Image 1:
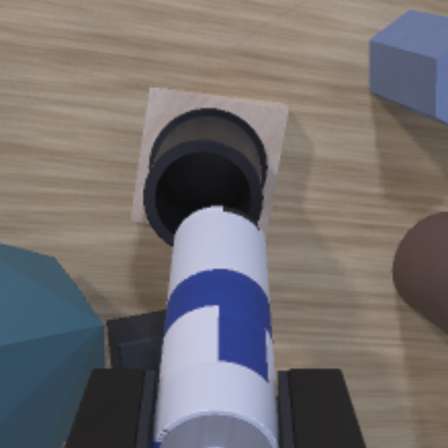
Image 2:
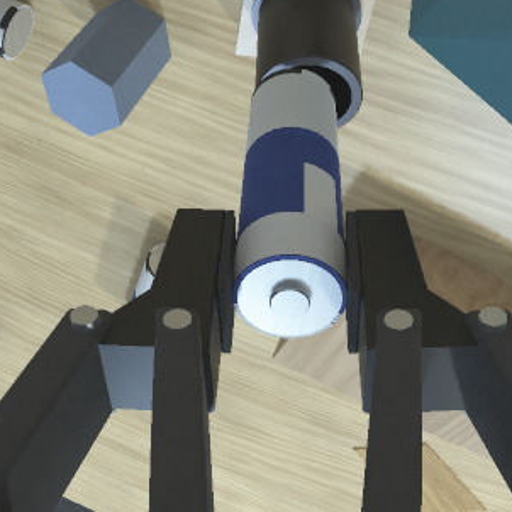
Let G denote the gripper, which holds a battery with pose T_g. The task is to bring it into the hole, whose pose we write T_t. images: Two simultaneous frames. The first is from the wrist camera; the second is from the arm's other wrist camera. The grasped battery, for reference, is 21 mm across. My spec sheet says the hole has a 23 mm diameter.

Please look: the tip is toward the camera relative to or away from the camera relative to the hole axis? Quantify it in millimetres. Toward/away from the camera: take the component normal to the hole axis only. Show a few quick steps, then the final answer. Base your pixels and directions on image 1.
Image 1: tip at (219, 246), hole at (203, 198)
Image 2: tip at (293, 104), hole at (308, 98)
Let g be the gap along the axis, d the offset away from image 1's camera, and s the offset to the right in image 1
s ≈ 5.1 mm
In image 1 it looks 10.1 mm out along the axis: 0.25 g + 0.97 d - 0.05 s = 10.1
In image 2 it looks 1.6 mm out along the axis: 0.67 g - 0.73 d - 0.1 s = 1.6
Solving: g = 11.5 mm, d = 7.7 mm
Answer: away, 7.7 mm
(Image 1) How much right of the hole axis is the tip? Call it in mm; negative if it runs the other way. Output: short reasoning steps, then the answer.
Tip at (219, 246), hole at (203, 198)
Gap along the axis ≈ 11.6 mm
Pushed straight in, it lands at (220, 232)
Its miss has a component of 21.2 px right
Scale that way ≈ 4.19 px/mm
Offset = 21.2 / 4.19 = 5.1 mm
Answer: 5.1
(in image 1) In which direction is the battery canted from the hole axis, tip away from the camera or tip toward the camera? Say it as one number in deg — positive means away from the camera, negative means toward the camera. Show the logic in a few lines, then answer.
If it were straight, the battery would be seen about 17° from end-on
It's seen about 30° from end-on
Its tail end leans 30 - 17 = 13° away from the camera, so its tip points toward the camera
Answer: -13
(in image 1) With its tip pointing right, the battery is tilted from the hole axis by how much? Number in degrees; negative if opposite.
-2
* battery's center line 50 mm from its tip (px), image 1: (217, 383)
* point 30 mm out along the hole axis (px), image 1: (197, 234)
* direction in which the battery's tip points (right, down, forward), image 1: [0.00, -0.45, 0.89]
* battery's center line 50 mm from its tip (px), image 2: (290, 230)
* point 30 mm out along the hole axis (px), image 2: (311, 182)
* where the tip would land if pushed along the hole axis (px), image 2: (292, 74)
